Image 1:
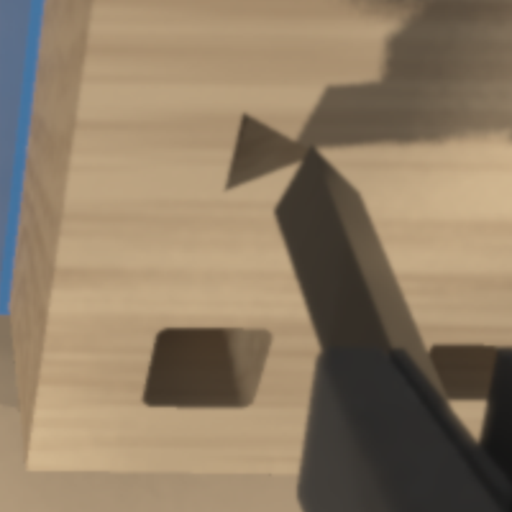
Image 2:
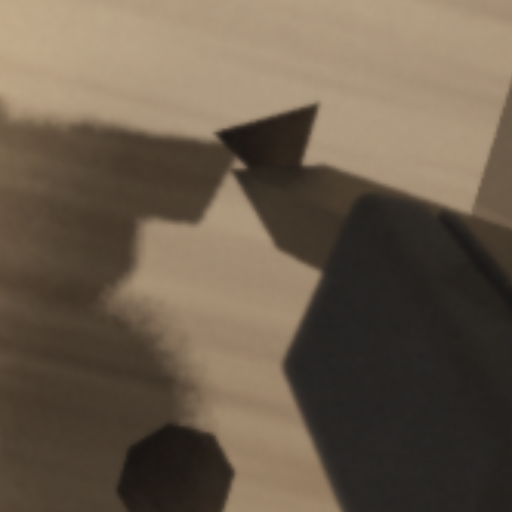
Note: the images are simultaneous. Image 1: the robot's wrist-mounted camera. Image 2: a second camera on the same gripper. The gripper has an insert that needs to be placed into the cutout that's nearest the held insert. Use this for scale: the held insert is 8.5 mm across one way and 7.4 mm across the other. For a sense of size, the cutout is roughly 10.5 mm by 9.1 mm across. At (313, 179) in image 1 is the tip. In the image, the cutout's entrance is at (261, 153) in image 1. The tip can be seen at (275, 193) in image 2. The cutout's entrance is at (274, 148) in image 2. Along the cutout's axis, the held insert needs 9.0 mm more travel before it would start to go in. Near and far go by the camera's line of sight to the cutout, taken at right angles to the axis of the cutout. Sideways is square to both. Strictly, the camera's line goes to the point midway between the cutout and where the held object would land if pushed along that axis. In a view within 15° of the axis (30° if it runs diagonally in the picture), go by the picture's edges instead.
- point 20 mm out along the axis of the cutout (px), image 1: (306, 279)
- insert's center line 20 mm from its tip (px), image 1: (367, 319)
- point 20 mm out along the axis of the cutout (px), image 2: (368, 180)
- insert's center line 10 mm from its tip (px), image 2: (322, 213)
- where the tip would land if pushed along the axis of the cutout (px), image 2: (238, 178)
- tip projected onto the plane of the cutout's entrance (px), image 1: (292, 126)
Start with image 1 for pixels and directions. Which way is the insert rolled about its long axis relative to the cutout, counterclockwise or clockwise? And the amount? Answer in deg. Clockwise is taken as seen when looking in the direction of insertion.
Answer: clockwise, 13°
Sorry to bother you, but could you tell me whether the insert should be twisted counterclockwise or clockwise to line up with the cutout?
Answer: Counterclockwise
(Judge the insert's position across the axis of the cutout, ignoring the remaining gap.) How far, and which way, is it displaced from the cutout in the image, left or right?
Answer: 3.8 mm right
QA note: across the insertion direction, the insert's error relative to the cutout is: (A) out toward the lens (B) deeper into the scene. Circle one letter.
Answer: A
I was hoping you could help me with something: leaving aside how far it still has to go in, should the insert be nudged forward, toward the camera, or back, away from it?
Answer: back
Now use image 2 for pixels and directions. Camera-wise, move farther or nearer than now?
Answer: Farther
